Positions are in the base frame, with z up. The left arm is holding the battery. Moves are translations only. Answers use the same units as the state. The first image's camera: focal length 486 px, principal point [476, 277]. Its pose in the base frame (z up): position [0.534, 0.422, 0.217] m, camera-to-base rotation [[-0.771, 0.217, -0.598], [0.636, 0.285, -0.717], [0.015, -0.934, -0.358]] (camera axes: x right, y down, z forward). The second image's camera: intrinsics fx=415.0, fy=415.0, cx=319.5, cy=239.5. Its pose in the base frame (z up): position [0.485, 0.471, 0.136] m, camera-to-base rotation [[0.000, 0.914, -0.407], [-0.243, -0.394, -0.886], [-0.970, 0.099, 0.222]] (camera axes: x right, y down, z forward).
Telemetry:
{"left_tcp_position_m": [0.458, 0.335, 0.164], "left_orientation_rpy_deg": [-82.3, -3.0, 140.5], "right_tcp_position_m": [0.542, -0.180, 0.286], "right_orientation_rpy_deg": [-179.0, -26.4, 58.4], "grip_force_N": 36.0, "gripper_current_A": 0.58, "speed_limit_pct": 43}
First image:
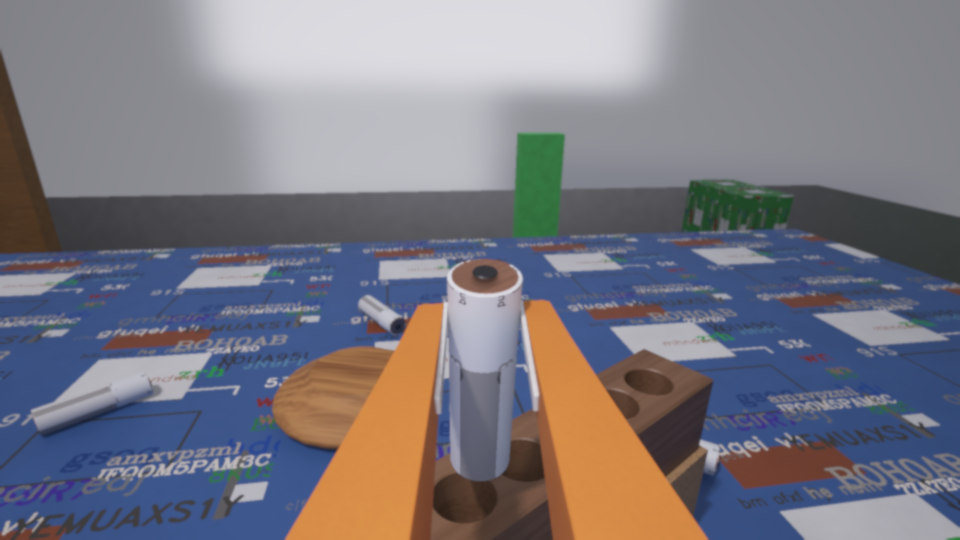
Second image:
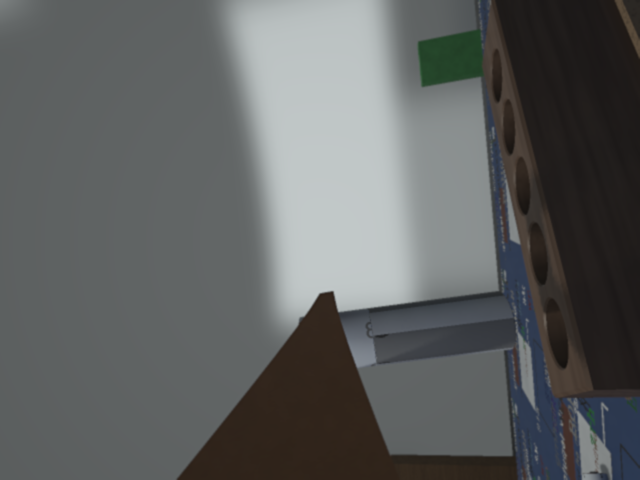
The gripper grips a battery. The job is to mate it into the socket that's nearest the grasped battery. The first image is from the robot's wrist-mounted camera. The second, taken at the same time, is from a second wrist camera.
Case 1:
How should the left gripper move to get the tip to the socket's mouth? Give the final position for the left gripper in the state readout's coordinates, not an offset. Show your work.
Now at [0.458, 0.335, 0.164]
Move by [0.005, -0.002, -0.014]
x: 0.458 + 0.005 = 0.463
y: 0.335 - 0.002 = 0.333
z: 0.164 - 0.014 = 0.150
=> [0.463, 0.333, 0.150]
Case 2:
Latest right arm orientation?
[-179.0, -26.4, 58.4]
